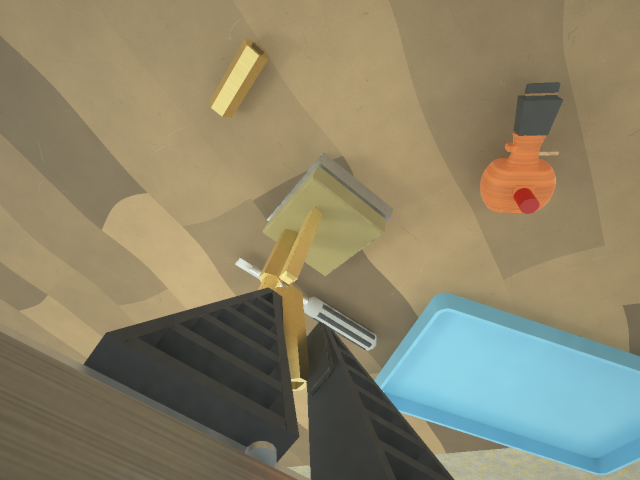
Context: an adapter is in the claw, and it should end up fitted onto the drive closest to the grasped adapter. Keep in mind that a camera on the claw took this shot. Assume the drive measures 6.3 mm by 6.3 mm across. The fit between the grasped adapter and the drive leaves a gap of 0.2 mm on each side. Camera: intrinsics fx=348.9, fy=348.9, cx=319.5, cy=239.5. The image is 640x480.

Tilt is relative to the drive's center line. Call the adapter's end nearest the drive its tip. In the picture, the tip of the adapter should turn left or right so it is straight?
right
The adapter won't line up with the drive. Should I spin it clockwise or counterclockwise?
Spin it 7° clockwise.
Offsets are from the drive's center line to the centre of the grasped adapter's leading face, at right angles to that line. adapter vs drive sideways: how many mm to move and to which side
1.6 mm, left
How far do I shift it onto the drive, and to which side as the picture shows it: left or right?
1.6 mm to the left
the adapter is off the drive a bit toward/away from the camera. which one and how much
toward, 7.9 mm
